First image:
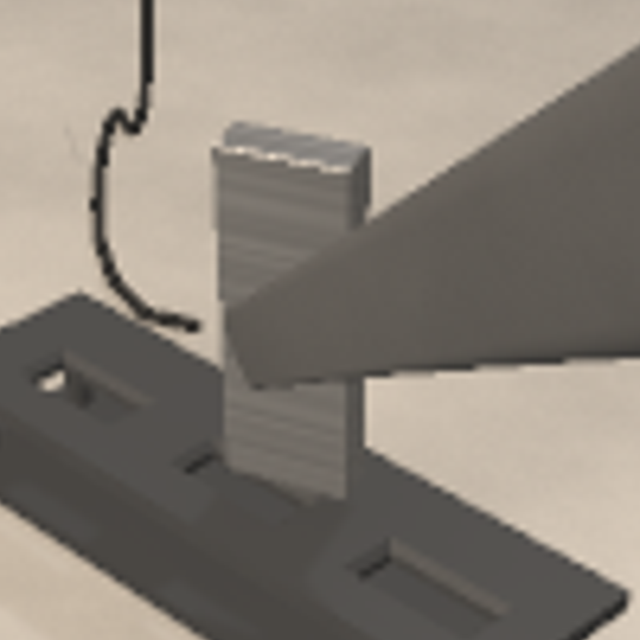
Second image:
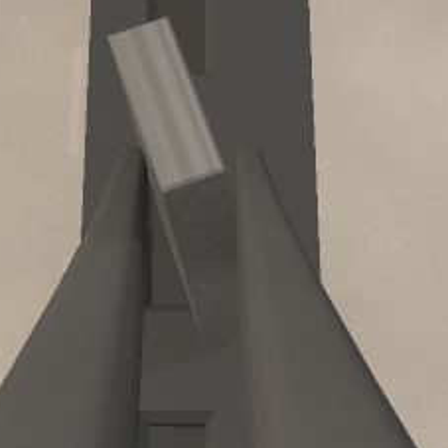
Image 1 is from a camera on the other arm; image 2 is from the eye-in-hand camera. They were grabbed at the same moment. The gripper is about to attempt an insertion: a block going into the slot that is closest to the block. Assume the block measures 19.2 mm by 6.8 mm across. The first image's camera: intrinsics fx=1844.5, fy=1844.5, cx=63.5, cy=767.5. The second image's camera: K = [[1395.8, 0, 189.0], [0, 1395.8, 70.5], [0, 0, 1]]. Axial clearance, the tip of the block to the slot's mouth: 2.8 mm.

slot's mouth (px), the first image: (243, 479)
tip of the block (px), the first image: (294, 472)
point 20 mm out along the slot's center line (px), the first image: (248, 364)
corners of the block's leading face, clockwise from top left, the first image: (247, 444), (363, 475), (344, 502), (227, 470)
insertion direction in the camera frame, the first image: [0.04, 0.72, 0.69]
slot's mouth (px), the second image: (178, 233)
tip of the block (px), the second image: (205, 272)
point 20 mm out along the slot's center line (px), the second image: (177, 176)
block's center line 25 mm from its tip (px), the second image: (189, 203)
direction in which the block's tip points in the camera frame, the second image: [0.09, 0.46, 0.88]
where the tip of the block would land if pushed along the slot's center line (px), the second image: (205, 279)
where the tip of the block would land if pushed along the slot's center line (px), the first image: (293, 488)
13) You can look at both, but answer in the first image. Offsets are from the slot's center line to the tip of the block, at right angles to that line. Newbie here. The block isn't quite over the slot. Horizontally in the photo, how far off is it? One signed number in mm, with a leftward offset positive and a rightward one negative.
-8 mm
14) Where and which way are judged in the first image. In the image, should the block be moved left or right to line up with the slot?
Left
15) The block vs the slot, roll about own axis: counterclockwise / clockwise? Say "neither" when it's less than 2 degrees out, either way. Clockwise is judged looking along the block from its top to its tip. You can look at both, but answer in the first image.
counterclockwise
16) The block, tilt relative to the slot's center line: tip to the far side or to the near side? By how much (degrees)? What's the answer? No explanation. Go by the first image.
4 degrees to the far side
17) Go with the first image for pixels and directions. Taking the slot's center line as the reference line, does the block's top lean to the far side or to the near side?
near side
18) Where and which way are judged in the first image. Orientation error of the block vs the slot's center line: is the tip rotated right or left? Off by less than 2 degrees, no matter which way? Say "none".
right
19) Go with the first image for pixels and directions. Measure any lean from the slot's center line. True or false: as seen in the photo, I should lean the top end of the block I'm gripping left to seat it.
False
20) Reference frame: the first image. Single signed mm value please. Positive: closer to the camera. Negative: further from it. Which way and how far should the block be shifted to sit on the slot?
-2
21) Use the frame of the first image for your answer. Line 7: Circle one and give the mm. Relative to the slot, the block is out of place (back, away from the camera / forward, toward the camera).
Forward, toward the camera, 2 mm
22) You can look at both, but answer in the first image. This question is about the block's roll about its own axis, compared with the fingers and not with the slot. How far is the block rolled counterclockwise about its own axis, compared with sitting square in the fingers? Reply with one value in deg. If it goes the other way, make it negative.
+18
